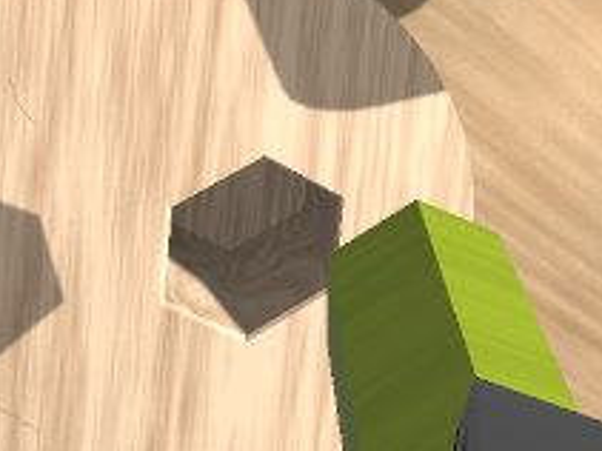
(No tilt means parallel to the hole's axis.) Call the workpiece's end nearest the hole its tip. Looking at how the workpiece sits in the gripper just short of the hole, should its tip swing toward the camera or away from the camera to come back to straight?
Its tip should swing 4.5° away from the camera.
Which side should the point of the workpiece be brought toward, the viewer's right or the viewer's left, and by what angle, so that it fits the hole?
The viewer's left, 6.0°
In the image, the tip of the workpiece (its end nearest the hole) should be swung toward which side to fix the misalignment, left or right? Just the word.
left
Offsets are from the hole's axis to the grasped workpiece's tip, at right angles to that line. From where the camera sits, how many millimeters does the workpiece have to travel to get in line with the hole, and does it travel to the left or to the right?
17 mm, to the left
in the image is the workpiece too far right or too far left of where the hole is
too far right
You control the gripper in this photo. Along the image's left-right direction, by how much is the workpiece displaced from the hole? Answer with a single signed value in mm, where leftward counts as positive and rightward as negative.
-17 mm
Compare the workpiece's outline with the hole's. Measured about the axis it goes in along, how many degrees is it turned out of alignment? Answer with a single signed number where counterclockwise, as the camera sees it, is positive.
+5.8 degrees
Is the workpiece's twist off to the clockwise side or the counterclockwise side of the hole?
counterclockwise
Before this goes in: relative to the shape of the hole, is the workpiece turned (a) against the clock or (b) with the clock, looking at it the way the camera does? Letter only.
a
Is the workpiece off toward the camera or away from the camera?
toward the camera
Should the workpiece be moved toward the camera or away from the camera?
away from the camera
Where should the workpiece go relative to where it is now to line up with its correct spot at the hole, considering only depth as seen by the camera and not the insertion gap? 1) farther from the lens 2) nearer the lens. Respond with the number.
1
